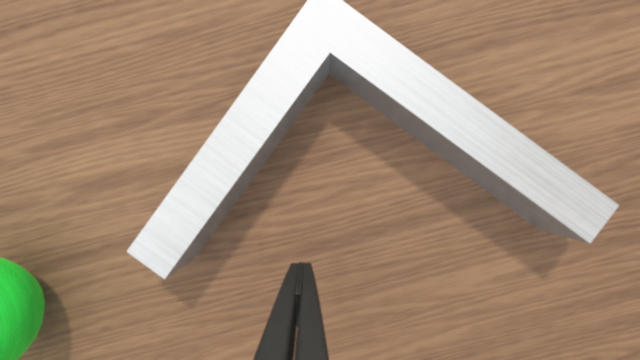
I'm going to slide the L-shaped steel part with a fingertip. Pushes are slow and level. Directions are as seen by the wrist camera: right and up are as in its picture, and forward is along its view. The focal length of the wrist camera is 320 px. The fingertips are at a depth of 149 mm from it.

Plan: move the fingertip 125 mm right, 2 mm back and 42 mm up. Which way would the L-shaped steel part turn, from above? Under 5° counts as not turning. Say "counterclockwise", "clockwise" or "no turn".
counterclockwise
